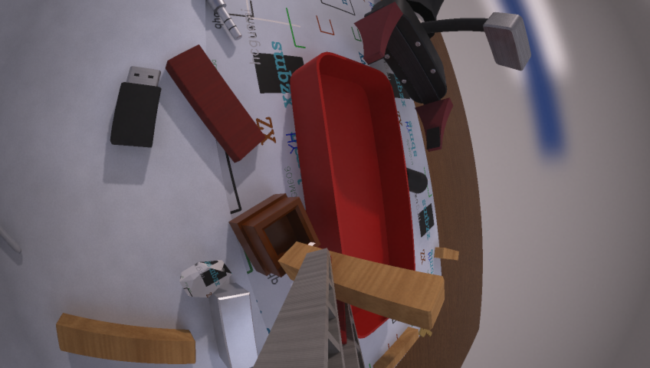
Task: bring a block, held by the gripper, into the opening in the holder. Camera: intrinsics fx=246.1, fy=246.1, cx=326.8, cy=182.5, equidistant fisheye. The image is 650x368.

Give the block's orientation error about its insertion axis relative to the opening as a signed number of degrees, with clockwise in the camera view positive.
-8°

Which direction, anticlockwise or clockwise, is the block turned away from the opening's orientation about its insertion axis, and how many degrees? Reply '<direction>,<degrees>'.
anticlockwise,8

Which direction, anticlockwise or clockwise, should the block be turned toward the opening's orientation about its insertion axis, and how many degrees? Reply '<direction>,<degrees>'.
clockwise,8

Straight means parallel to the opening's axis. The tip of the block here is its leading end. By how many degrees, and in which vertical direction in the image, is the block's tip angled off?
4° up

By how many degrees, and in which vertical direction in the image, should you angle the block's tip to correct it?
4° down

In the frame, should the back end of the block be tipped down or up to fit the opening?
up

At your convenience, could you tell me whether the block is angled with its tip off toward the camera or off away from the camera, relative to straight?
Toward

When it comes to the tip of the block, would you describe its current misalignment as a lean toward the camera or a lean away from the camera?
Toward

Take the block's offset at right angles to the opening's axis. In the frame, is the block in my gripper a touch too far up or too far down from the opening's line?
down

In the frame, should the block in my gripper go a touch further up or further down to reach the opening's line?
up

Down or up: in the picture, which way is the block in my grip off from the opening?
down
